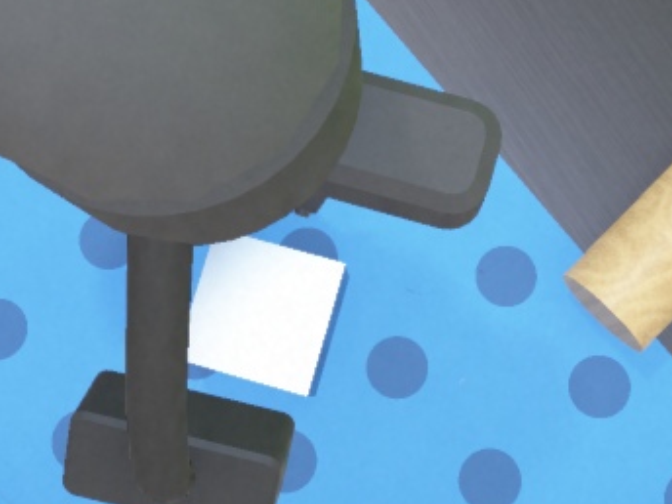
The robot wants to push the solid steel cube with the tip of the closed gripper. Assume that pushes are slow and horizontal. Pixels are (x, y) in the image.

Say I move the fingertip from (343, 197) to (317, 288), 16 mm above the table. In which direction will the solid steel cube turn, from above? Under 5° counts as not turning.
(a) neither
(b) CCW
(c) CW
c
